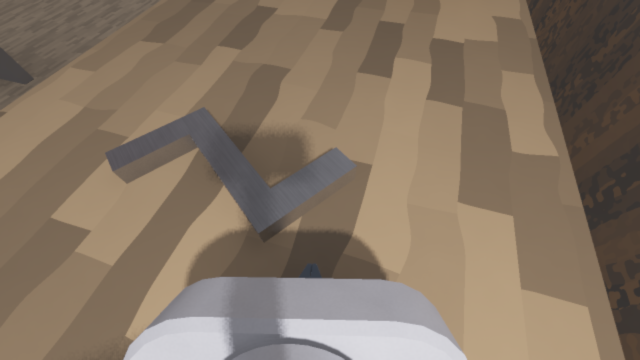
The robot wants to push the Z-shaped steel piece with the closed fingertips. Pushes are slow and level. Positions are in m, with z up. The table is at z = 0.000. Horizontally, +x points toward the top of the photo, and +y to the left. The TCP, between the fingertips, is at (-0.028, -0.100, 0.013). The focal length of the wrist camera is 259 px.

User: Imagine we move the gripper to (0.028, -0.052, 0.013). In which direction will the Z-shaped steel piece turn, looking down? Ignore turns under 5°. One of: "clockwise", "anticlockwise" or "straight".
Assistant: straight

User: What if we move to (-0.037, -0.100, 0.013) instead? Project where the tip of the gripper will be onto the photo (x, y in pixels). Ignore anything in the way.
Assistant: (311, 281)

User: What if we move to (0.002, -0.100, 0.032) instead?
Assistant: (311, 208)

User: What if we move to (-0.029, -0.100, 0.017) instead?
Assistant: (311, 265)
